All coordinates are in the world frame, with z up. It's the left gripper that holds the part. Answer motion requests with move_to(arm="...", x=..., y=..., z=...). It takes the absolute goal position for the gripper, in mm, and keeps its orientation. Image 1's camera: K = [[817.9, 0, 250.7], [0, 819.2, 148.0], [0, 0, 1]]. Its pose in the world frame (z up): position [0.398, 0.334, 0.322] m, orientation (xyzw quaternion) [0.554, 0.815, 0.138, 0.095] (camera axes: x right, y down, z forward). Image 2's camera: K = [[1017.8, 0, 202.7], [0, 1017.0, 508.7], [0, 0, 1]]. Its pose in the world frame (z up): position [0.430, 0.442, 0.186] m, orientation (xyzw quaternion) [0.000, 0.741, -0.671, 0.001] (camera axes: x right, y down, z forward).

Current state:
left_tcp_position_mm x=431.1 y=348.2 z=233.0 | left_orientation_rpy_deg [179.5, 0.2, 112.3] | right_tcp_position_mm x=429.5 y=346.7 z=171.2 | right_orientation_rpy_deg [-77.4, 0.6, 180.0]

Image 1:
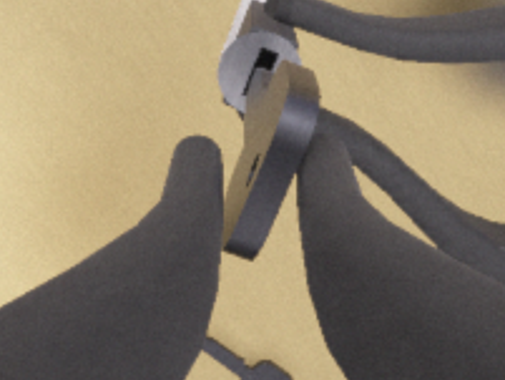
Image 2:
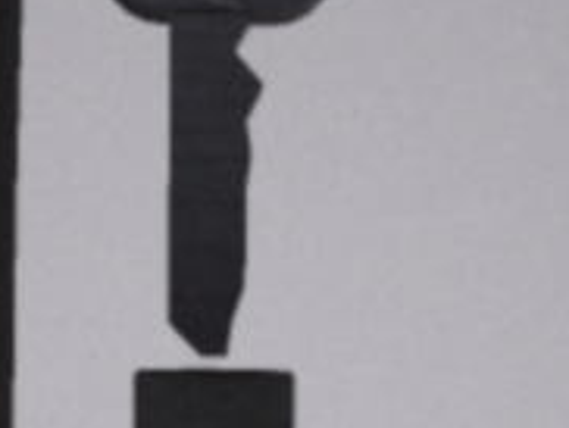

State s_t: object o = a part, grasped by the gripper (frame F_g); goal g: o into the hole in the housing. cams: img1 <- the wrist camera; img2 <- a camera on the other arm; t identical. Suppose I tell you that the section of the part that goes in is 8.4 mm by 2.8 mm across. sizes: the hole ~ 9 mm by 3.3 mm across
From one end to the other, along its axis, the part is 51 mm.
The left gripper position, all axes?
x=431.1 y=348.2 z=233.0
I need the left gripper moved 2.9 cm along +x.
move_to(arm="left", x=460.1, y=348.2, z=233.0)
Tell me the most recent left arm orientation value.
[179.5, 0.2, 112.3]
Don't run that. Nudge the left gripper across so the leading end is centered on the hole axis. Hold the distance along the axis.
move_to(arm="left", x=431.1, y=348.0, z=233.0)
